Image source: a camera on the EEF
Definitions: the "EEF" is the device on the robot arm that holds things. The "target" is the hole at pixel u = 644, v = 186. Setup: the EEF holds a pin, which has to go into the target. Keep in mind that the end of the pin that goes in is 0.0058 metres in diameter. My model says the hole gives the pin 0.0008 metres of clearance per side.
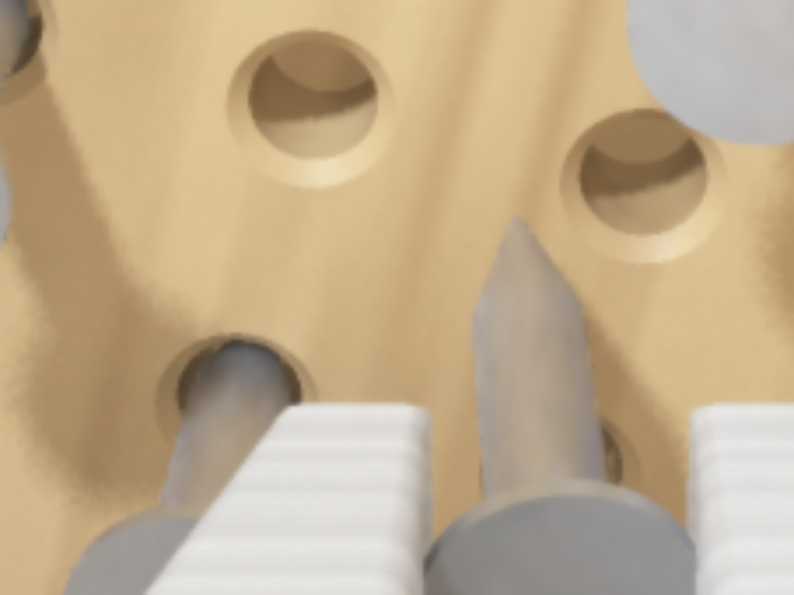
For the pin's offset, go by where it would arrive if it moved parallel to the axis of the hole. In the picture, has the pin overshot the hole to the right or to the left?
It has overshot to the left.
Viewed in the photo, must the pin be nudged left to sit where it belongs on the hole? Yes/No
No
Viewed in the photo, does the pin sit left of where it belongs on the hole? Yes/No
Yes
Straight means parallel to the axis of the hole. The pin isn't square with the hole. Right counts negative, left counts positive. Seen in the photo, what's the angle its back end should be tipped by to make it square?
5°
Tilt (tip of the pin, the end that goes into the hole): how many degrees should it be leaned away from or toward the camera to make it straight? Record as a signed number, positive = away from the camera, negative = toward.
5°
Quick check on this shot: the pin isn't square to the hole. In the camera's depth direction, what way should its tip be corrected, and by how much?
Away from the camera, 5°
